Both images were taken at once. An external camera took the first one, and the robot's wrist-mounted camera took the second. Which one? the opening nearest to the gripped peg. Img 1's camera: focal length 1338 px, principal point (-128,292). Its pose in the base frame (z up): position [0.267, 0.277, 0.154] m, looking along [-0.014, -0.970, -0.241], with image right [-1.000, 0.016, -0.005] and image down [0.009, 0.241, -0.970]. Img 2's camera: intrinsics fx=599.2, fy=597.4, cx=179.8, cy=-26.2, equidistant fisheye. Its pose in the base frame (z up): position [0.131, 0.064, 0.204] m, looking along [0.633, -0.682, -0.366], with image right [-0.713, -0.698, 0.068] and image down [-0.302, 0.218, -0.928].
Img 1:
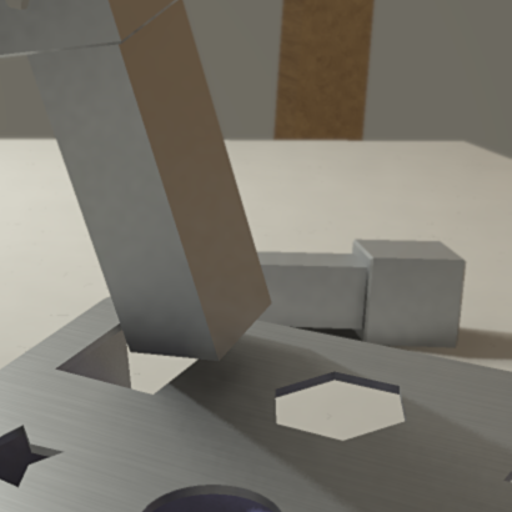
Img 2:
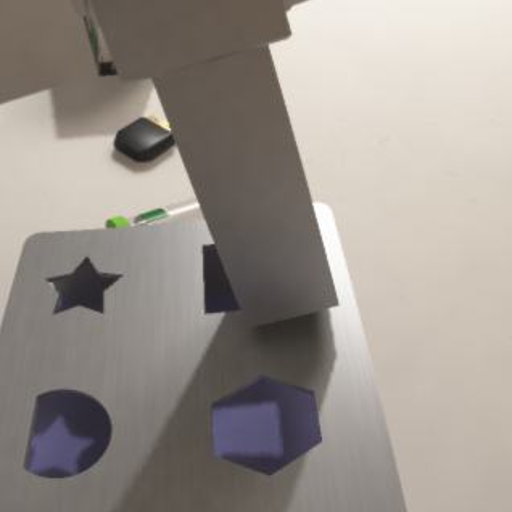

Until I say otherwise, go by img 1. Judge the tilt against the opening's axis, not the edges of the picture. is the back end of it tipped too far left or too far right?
left

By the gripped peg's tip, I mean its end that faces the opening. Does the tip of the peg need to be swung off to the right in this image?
No.

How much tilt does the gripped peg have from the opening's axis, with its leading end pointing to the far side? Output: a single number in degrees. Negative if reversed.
+2

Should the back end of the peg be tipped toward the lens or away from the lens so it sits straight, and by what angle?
Away from the lens, 2°

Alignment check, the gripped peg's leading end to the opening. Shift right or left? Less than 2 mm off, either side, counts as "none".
left
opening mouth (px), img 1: (136,356)
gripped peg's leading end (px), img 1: (200,327)
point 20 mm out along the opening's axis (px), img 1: (128,284)
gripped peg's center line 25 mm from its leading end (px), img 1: (172,241)
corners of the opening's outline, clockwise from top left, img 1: (54,369), (121,322), (218,343), (153,394)
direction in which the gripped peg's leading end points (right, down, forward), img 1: [0.36, 0.85, 0.38]
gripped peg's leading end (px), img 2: (288,286)
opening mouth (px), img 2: (249,272)
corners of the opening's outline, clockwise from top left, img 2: (202,245), (289,233), (302,301), (204,314)
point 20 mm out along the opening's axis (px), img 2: (243,230)
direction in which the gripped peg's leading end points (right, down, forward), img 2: [0.31, 0.93, 0.22]
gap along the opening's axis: 5.5 mm
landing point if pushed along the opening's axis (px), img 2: (289,297)
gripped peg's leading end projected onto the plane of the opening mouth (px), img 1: (202,347)

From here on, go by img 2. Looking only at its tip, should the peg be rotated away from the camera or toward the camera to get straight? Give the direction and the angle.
Away from the camera, 8°

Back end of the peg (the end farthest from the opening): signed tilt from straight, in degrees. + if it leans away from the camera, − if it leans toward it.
8°

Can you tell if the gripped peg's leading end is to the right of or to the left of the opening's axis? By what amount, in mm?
right, 11.2 mm
